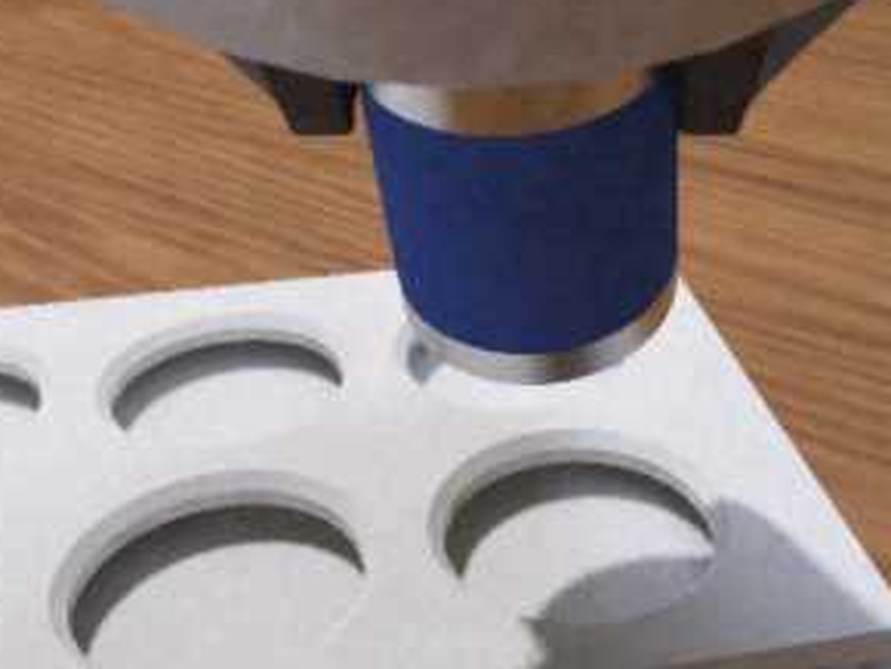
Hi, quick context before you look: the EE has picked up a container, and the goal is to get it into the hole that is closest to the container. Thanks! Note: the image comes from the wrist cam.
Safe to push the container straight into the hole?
No. Tilt the container's top 4 deg to the right and 19 deg further from the camera, pivoting on its lower end. Move the container 5.0 mm to the right and 2.2 mm nearer to the camera. Then slide it straight in.
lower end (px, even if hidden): [540, 286]
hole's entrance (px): [578, 515]
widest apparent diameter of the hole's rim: 273 px
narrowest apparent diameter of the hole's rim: 174 px
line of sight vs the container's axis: 43 deg
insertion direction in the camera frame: [0.00, 0.94, 0.34]
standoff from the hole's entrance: 32.7 mm
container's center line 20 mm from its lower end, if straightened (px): [539, 137]
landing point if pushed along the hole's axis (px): [541, 504]
